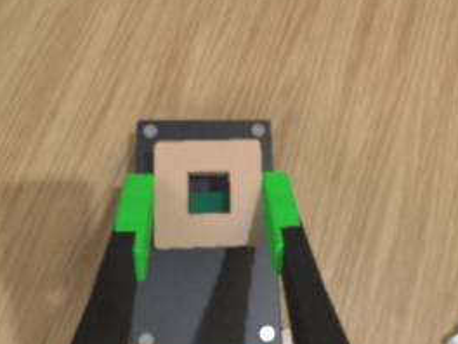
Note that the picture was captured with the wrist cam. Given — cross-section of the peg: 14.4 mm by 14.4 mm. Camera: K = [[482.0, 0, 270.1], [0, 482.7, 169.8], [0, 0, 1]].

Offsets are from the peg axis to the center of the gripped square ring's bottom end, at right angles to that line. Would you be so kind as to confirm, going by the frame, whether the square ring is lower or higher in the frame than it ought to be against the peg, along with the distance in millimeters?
Higher, 5 mm
